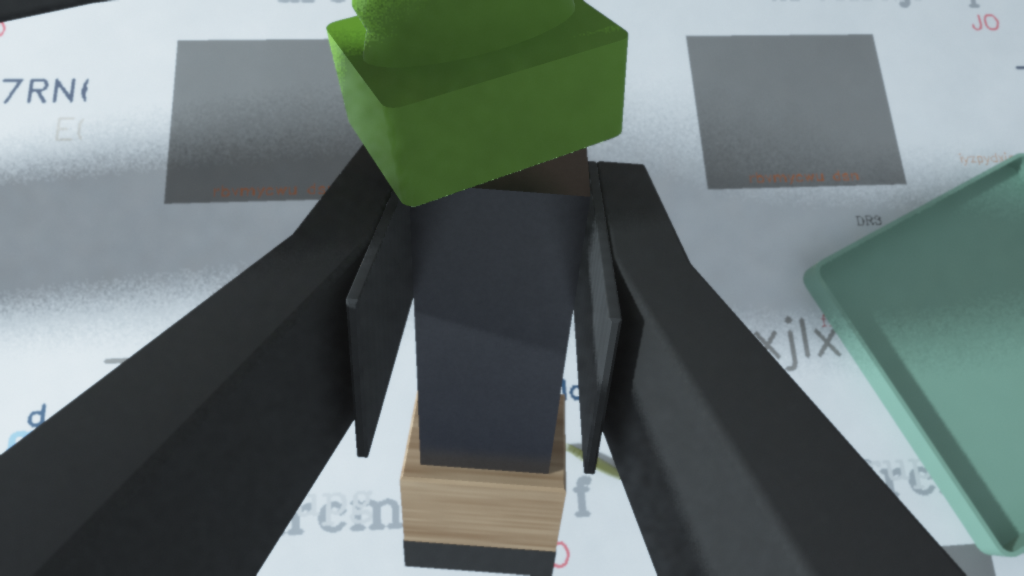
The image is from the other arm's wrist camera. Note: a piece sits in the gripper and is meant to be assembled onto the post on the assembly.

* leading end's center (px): (481, 126)
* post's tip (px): (503, 157)
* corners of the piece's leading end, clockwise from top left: (345, 117), (540, 59), (627, 134), (406, 211)
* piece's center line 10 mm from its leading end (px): (475, 59)
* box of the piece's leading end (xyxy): [345, 59, 627, 211]
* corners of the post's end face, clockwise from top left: (426, 122), (586, 134), (590, 196), (408, 183)
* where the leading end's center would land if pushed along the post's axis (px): (480, 173)
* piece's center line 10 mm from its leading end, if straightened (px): (484, 56)
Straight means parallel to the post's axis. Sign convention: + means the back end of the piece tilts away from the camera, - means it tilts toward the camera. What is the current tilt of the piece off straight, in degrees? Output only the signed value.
-5
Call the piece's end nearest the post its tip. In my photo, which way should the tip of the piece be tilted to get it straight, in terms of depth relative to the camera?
Toward the camera
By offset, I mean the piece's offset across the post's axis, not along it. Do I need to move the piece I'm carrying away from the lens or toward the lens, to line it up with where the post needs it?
I need to move it away from the lens.
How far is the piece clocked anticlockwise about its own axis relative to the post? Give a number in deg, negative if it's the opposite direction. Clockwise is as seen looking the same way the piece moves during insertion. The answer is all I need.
30
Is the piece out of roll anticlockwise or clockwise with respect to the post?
anticlockwise
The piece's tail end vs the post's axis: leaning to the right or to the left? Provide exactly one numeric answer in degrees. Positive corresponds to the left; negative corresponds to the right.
6
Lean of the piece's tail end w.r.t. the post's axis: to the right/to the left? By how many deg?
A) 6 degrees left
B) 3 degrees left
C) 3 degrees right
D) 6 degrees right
A
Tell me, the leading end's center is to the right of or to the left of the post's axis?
left
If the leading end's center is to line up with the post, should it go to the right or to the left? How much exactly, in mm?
3.3 mm right
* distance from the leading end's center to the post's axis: 6.0 mm
